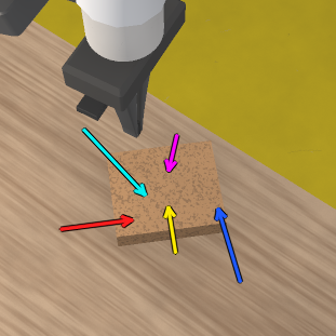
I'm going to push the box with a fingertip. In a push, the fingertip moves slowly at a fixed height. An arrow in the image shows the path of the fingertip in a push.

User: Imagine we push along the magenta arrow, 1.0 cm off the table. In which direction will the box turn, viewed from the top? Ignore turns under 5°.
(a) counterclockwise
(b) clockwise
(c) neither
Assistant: c

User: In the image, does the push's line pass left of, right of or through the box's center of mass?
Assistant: Through it

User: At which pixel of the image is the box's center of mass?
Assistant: [165, 192]
